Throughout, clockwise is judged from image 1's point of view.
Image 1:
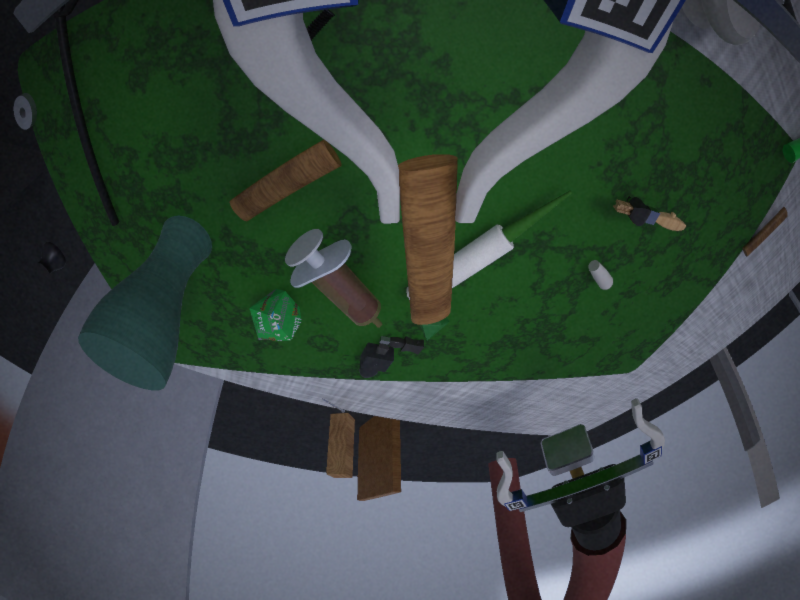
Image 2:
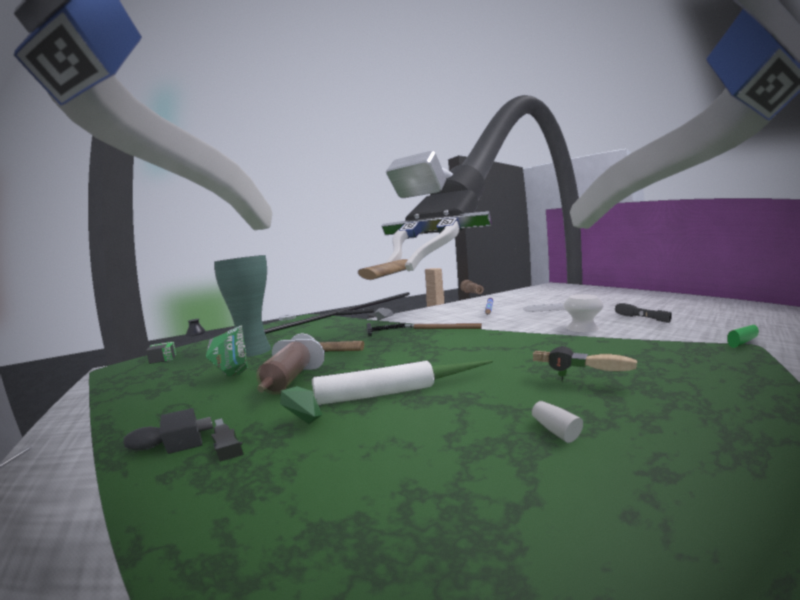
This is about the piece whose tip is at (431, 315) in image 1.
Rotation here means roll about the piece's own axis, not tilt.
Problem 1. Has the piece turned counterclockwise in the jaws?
yes

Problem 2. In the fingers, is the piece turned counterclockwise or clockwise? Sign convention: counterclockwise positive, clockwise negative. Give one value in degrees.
+16
